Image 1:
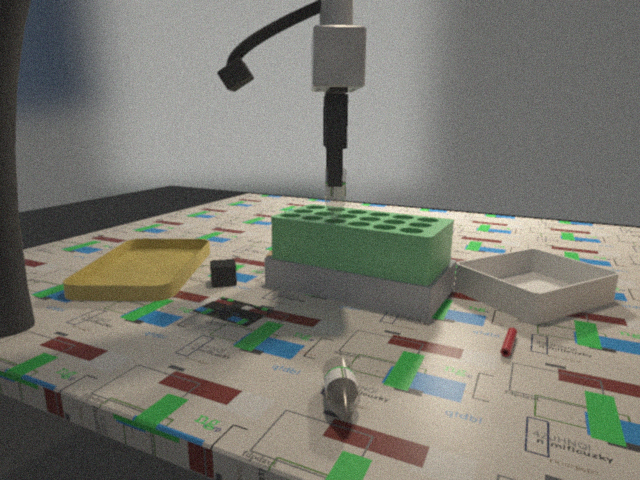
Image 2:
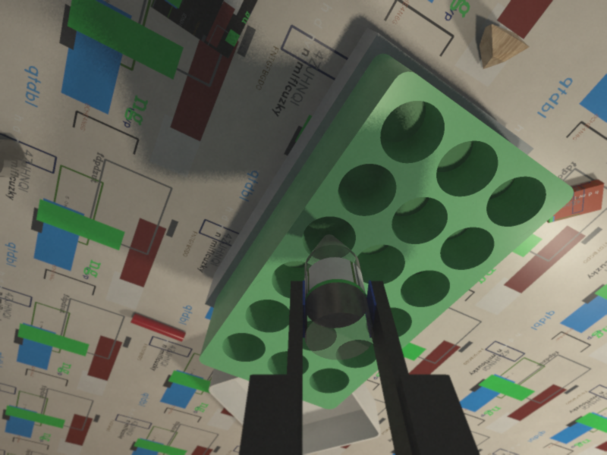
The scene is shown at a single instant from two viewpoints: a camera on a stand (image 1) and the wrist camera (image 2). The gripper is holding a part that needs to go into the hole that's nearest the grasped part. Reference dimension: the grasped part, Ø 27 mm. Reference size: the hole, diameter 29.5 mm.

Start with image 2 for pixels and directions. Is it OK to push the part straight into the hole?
Yes. It's lined up and straight, so push it straight in.
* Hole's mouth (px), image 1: (335, 220)
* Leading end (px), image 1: (335, 220)
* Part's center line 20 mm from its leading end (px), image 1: (335, 205)
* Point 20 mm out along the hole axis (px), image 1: (335, 206)
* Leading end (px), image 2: (329, 239)
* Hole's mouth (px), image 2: (329, 239)
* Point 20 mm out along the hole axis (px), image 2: (331, 261)
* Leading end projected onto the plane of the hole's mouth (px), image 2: (329, 239)
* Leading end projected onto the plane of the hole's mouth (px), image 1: (335, 220)
